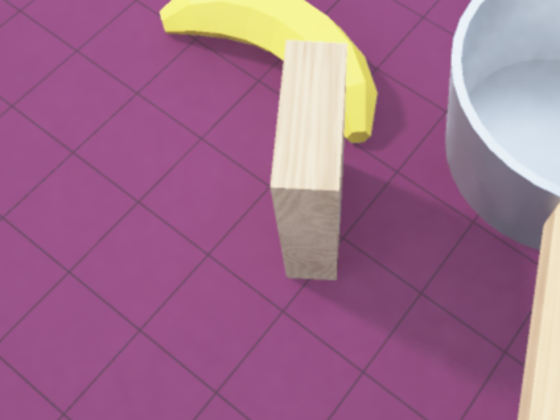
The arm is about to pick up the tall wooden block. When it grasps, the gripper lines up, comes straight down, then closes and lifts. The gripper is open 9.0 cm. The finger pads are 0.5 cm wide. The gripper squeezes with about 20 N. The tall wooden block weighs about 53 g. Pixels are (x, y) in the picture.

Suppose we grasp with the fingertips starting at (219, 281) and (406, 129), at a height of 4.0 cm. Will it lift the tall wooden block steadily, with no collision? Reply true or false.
true
